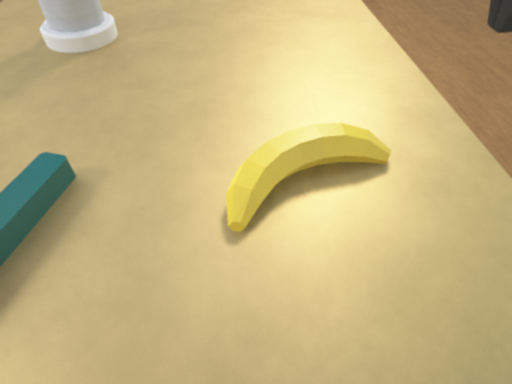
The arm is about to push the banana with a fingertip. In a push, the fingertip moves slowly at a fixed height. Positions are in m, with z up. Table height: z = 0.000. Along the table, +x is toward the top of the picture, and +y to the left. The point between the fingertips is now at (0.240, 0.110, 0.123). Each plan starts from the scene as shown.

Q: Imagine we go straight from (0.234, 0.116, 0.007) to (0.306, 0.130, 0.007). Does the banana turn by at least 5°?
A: Yes

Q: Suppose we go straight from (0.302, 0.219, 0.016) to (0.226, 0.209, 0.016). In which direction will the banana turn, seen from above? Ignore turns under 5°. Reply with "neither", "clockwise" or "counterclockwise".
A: counterclockwise

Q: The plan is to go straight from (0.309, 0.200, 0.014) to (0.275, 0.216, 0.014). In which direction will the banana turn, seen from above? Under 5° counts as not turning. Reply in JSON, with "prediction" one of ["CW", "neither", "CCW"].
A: {"prediction": "CCW"}

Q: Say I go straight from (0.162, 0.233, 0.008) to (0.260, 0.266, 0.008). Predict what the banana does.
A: It slides, and turns clockwise by about 35° (seen from above).

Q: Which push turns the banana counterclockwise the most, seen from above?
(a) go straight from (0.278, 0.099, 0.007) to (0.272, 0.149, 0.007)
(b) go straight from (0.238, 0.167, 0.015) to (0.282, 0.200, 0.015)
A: (b)

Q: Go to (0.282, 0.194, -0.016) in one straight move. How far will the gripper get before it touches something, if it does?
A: About 0.118 m
